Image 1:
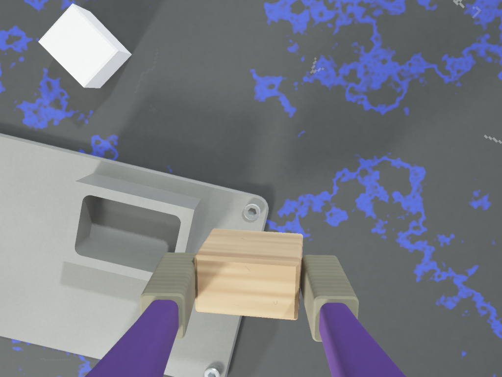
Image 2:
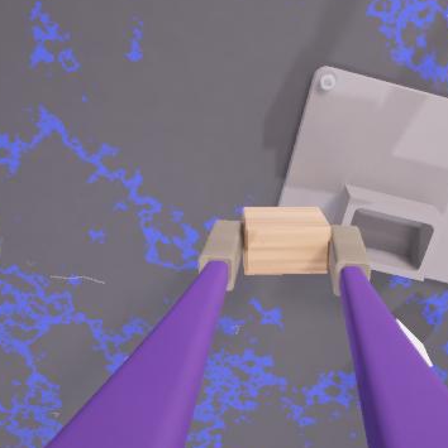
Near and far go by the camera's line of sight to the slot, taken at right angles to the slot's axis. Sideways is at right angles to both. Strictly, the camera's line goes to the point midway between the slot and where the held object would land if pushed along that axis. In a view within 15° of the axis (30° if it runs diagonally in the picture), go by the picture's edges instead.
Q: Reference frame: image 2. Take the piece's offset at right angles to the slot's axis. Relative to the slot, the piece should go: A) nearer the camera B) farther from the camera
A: B

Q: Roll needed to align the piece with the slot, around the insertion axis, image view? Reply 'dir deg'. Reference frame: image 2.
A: cw 12

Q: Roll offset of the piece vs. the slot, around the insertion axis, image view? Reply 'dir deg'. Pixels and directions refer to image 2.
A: ccw 12

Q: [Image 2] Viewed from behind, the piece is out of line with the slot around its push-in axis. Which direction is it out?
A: Counterclockwise

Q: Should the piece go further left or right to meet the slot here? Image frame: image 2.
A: right

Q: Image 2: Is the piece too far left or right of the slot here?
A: left

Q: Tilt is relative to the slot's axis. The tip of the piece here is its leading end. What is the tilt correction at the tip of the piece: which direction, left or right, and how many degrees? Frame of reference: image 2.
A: Right, 7°

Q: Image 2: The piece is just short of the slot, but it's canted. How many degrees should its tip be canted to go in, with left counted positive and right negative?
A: -7°
